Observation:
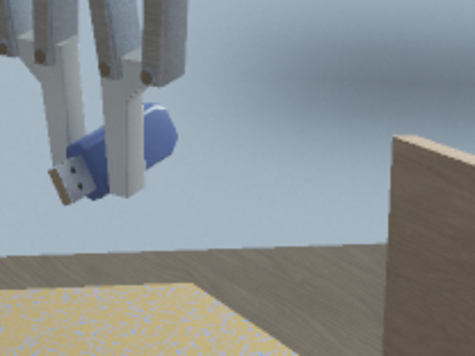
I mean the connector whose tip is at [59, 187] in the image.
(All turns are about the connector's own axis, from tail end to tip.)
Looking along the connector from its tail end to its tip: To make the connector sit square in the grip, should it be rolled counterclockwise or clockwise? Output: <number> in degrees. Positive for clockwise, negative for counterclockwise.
-26

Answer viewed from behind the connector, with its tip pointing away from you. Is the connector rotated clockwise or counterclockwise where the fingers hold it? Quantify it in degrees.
26° clockwise

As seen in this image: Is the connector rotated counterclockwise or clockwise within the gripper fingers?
counterclockwise
